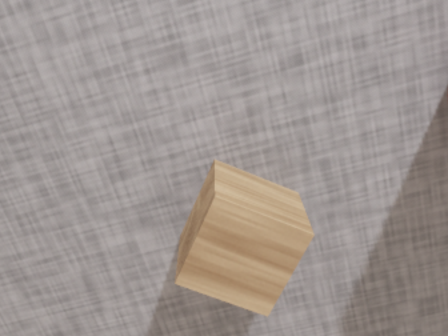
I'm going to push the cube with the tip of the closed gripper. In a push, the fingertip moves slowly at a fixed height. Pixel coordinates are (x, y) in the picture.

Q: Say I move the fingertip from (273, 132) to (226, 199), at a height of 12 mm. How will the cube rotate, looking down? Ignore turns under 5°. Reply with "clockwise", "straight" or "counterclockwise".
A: counterclockwise
